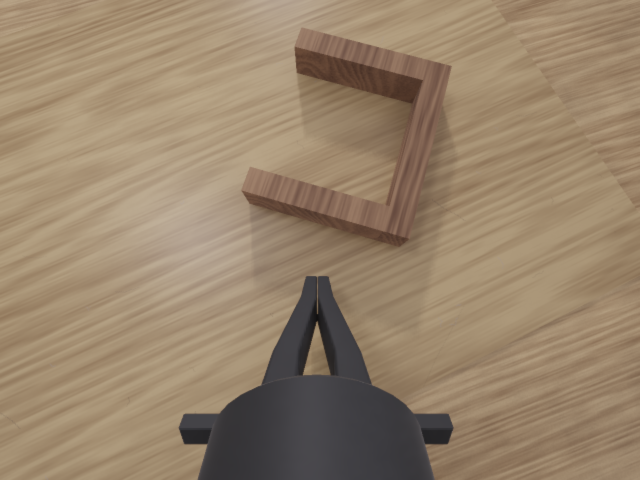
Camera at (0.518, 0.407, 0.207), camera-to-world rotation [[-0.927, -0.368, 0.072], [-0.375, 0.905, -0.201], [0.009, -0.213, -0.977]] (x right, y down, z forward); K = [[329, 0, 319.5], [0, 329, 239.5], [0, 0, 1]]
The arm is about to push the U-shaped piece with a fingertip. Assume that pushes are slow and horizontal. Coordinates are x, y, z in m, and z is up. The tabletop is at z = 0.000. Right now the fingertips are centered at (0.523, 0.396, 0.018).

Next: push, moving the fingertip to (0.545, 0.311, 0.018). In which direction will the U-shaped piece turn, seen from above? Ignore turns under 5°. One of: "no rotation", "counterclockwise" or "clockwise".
clockwise

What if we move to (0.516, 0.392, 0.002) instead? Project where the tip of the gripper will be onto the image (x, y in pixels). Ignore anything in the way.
(329, 289)
